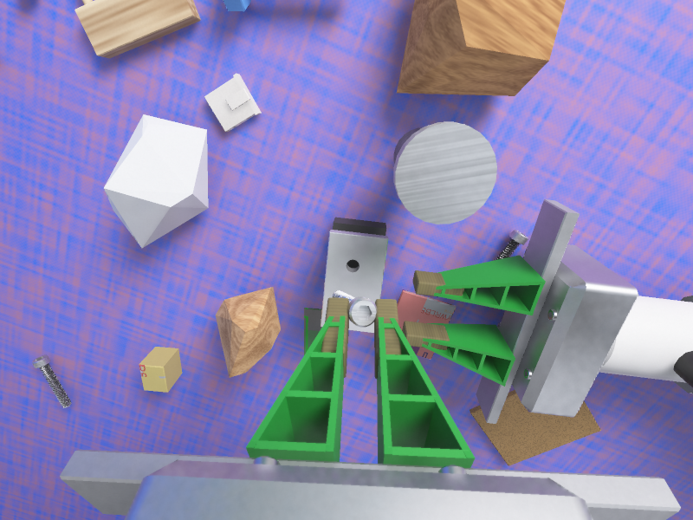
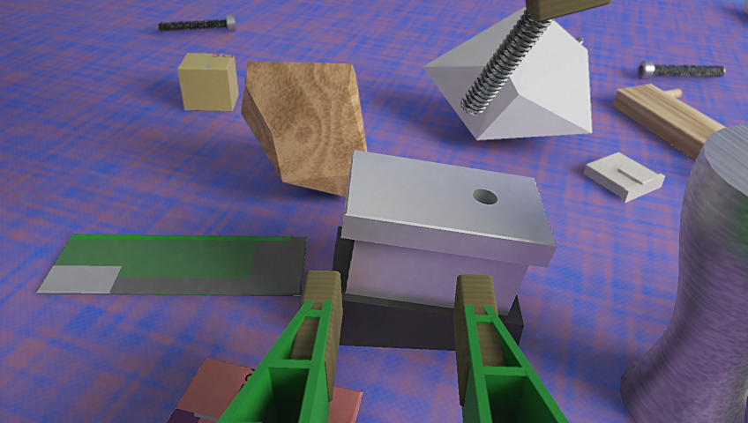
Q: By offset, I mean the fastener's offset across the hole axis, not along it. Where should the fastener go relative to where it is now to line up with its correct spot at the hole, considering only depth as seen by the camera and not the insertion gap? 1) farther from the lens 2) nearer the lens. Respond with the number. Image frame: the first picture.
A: 2
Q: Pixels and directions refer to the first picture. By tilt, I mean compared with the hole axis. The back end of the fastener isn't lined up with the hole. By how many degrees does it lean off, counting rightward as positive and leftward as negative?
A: +13°
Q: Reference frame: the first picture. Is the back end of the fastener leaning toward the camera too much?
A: Yes
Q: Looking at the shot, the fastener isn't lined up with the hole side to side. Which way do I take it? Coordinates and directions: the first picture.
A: Right
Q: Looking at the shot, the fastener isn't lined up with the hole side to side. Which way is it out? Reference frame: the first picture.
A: Left
